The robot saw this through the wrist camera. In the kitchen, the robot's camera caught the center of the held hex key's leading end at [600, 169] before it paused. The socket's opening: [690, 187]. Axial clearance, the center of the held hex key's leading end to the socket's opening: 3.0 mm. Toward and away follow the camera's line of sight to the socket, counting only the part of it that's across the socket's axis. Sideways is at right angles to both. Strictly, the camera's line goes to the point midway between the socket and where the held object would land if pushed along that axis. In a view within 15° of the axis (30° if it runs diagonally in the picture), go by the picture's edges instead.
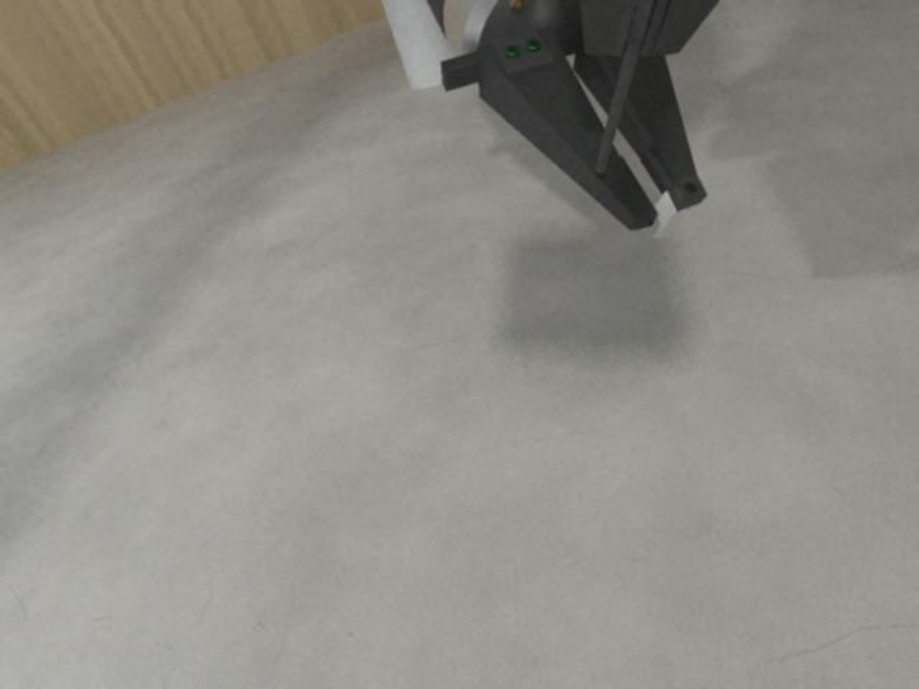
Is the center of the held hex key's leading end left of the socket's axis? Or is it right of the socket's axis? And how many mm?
left, 25.2 mm
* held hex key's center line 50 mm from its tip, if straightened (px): [662, 35]
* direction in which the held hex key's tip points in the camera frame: [0.08, 0.28, 0.96]

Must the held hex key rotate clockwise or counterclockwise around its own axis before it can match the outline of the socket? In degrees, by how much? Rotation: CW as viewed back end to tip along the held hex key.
Can't tell exactly from this view: probably between 24 degrees clockwise and 11 degrees counterclockwise. A closer look or another angle would help.

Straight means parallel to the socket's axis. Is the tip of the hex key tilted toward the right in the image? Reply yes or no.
yes
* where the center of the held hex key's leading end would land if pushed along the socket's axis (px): [597, 174]
